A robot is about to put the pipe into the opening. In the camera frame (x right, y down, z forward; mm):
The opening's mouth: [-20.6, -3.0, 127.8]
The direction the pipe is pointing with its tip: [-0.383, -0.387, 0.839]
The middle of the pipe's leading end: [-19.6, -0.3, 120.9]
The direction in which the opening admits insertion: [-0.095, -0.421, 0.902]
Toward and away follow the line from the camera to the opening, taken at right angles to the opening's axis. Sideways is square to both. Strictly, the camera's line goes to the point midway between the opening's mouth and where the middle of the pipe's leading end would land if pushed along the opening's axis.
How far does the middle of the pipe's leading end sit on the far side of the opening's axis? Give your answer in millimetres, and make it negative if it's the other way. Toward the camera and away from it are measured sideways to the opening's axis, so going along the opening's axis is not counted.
-0.6
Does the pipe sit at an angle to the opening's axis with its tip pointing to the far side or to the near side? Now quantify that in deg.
3° to the far side
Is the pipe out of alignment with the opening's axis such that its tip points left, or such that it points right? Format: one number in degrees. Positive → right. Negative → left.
-17
